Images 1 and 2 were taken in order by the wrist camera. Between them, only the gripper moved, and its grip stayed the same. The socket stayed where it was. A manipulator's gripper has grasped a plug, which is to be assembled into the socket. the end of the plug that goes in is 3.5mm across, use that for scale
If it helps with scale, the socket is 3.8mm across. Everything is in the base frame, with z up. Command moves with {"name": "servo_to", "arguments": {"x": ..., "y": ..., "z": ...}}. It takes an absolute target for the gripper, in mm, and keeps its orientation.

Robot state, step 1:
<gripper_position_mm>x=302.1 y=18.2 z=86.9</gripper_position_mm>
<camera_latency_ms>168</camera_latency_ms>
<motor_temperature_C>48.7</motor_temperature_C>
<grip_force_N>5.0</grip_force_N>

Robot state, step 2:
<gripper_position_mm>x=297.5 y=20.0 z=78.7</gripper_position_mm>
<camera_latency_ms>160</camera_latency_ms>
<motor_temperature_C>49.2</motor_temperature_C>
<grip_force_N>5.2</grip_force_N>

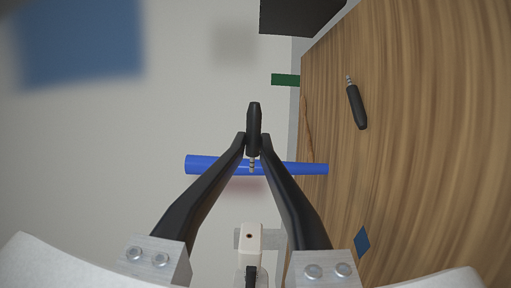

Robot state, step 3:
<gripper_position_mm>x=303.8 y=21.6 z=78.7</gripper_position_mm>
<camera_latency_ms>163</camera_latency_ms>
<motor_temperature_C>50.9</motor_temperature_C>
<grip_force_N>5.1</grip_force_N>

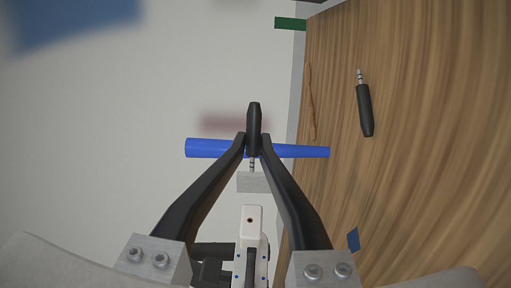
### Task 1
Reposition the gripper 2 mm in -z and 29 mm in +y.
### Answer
{"name": "servo_to", "arguments": {"x": 303.8, "y": 50.6, "z": 76.7}}

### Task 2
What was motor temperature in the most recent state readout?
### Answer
50.9 C

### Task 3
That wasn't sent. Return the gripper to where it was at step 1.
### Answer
{"name": "servo_to", "arguments": {"x": 302.1, "y": 18.2, "z": 86.9}}
